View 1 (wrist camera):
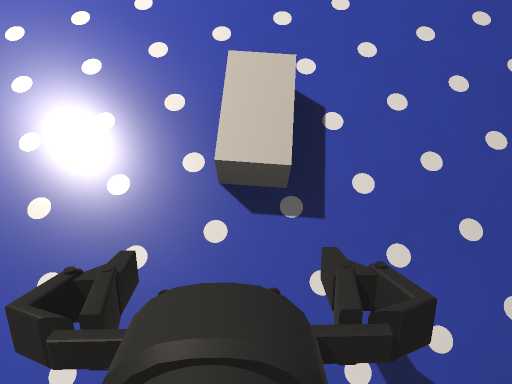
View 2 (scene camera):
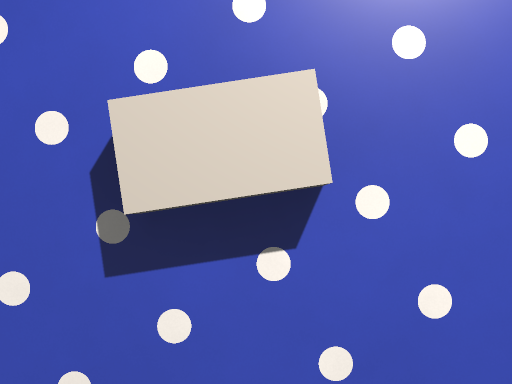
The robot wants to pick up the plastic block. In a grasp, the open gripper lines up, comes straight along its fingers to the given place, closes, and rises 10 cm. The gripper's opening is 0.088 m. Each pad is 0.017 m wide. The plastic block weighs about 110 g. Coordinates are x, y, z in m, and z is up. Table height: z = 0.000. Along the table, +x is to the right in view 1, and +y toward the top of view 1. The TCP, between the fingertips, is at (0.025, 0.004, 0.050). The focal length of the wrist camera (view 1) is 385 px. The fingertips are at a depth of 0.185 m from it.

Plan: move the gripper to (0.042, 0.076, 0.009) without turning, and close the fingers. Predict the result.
It's held firmly, and lifts cleanly.

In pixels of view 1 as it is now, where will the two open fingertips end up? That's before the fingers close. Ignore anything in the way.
(193, 168) and (329, 166)

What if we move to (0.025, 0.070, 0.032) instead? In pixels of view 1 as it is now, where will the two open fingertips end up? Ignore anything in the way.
(159, 160) and (308, 158)
